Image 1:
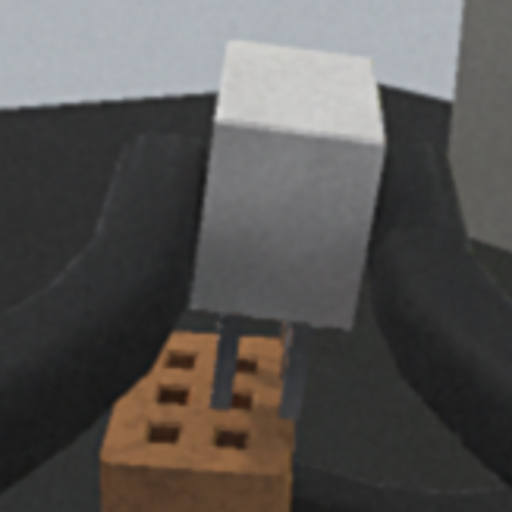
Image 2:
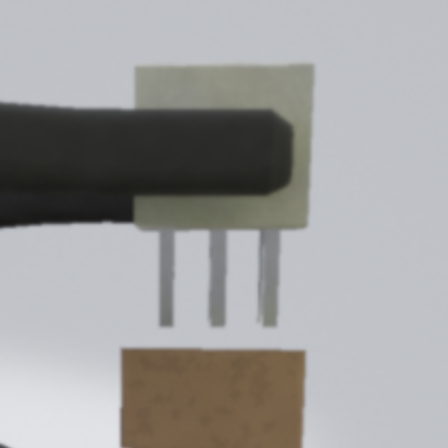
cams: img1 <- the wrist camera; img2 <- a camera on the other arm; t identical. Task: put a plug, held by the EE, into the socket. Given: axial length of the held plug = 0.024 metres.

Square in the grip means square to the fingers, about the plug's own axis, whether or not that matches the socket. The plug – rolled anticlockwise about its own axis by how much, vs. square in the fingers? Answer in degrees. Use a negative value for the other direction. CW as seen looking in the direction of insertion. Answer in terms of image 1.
0.0
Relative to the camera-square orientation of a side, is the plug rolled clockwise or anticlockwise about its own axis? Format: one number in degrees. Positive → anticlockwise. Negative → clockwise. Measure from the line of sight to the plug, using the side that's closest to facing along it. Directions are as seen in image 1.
3.0
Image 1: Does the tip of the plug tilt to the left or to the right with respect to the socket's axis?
left
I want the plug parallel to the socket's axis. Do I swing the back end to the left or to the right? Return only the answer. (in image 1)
left
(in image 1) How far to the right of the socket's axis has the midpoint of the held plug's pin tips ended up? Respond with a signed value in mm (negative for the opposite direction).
4
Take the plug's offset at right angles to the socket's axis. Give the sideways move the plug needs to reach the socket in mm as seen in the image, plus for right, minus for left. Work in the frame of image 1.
-4 mm
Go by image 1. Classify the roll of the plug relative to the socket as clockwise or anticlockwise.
anticlockwise
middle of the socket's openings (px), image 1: [205, 396]
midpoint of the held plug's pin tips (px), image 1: [256, 370]
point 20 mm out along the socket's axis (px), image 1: [207, 162]
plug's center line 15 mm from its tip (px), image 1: [283, 198]
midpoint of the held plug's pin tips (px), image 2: [216, 324]
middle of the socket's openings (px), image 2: [212, 348]
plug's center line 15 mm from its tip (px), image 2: [219, 170]
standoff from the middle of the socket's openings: 2 mm
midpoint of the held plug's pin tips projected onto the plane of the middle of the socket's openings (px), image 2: [215, 348]
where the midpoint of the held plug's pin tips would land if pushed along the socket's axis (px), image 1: [255, 397]
